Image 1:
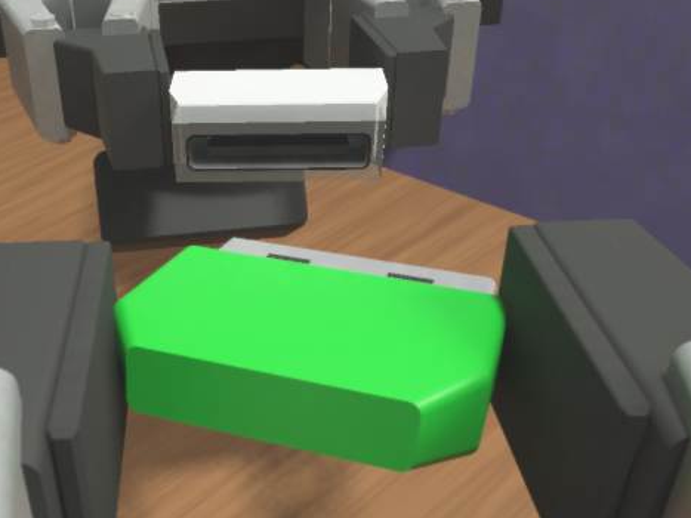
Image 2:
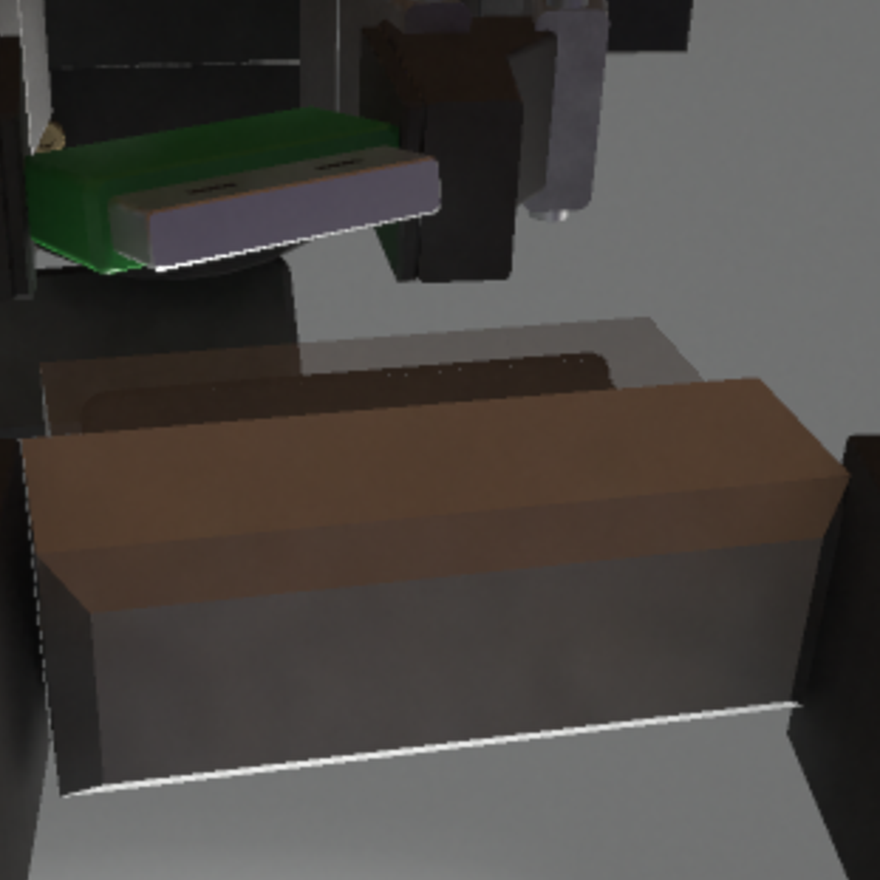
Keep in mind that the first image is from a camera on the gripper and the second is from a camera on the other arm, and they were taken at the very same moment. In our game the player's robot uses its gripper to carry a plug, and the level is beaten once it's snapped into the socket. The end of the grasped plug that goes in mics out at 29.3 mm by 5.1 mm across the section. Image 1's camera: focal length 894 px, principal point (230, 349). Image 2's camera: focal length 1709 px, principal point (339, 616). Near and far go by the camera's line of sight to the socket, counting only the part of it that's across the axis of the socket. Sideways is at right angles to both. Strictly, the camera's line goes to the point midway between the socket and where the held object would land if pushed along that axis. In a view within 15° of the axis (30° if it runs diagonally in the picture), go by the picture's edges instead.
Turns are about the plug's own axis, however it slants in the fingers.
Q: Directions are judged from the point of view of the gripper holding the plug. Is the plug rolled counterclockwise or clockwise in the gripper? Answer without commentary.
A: Clockwise
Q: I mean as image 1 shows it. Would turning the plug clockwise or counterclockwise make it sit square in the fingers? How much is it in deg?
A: Counterclockwise, 4°
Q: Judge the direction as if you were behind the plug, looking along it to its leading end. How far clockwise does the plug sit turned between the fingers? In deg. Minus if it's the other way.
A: 4
